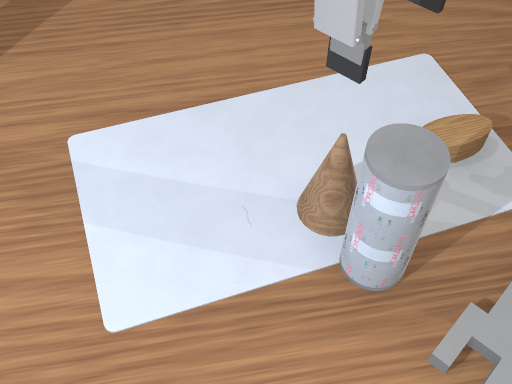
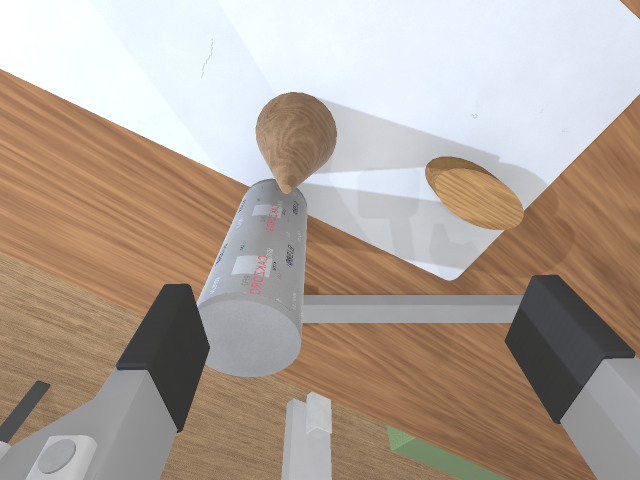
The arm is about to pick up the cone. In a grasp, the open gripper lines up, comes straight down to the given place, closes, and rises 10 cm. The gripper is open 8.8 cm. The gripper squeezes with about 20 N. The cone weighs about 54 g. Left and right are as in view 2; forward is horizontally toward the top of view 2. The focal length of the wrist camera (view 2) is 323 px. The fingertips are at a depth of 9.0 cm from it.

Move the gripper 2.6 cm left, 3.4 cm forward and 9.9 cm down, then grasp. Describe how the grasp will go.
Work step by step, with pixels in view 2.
Open fingertips: (195, 115) and (377, 110)
Their height above the table: 7.1 cm
Way in: clear.
Between the pads: nothing. They close 1.0 cm to the side of it.
Answer: The fingers miss it, and close on air.

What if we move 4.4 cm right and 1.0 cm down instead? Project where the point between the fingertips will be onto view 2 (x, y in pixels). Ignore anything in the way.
(499, 289)

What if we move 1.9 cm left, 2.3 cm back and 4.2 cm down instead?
(300, 281)

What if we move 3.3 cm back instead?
(352, 385)

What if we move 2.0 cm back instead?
(353, 359)

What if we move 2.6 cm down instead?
(350, 260)

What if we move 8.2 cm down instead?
(340, 192)

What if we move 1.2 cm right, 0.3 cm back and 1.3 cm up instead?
(409, 357)
